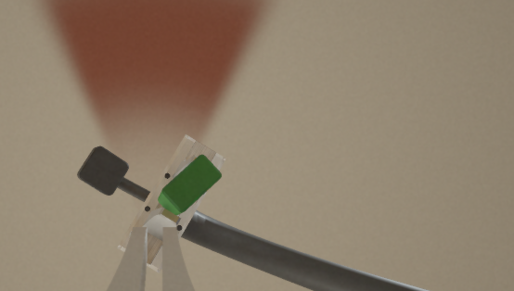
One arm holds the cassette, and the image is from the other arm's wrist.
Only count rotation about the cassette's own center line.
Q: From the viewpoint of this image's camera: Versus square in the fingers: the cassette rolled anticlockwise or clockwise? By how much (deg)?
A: Clockwise, 16.7 degrees

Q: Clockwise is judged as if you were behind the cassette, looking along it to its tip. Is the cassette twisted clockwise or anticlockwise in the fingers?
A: Anticlockwise

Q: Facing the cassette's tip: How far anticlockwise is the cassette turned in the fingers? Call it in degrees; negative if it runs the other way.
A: -16.7
